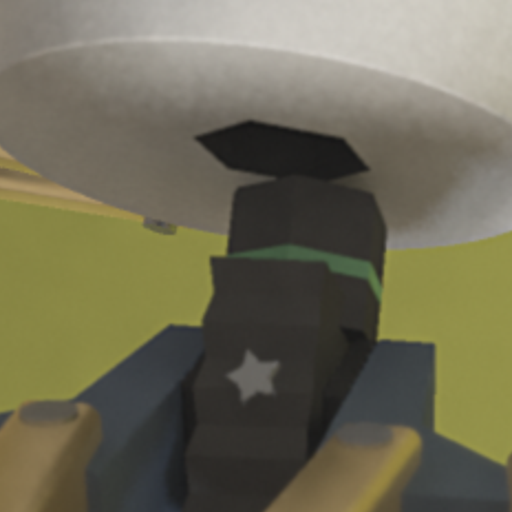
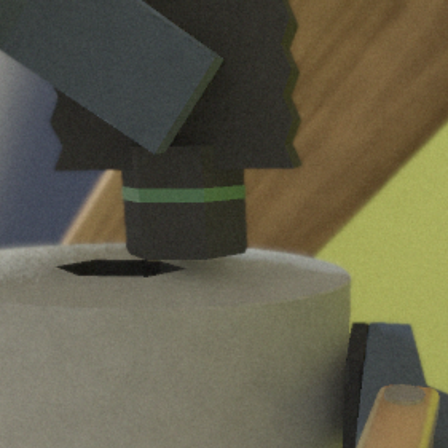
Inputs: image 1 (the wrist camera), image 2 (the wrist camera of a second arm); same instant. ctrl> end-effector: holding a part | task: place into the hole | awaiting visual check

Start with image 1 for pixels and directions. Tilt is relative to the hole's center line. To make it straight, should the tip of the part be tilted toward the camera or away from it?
The tip should be tilted 2.9° toward the camera.
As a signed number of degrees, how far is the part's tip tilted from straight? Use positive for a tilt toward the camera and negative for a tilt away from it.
-2.9°
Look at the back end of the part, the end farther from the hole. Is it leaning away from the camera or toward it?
Toward it
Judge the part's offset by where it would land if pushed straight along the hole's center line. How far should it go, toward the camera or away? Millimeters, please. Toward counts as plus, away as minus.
+8 mm
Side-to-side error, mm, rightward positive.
3 mm
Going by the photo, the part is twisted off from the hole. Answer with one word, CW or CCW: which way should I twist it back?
CCW
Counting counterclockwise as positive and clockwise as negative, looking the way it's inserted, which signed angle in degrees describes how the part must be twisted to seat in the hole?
8.1°
